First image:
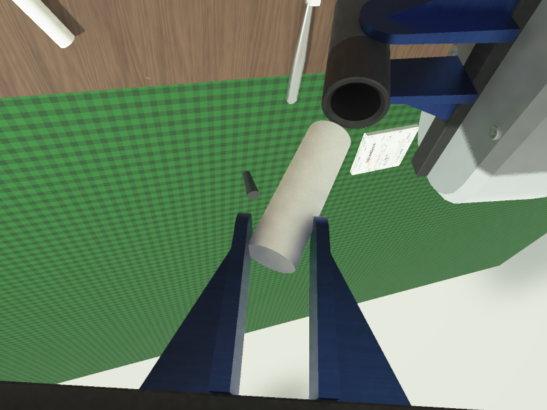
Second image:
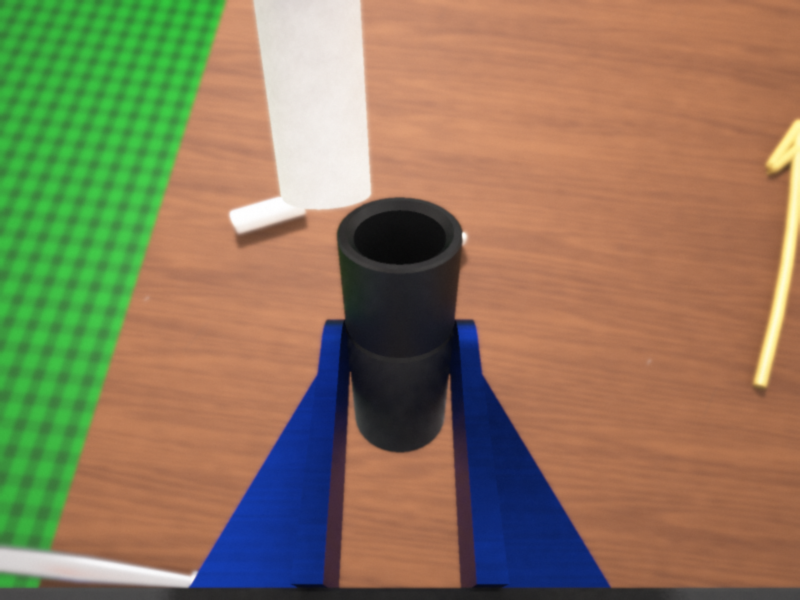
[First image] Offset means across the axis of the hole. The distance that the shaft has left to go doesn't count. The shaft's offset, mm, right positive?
-7 mm

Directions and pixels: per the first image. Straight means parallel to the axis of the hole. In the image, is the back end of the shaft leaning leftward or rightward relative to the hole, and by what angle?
Leftward, 15°

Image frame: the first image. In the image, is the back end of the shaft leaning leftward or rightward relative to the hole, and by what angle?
Leftward, 15°

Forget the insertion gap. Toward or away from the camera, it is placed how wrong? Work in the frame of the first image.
Too far away from the camera

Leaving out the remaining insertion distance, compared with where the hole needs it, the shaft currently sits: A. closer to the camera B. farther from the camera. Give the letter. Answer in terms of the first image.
B

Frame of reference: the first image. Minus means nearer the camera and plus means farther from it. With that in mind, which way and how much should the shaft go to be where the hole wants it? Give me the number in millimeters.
-11 mm
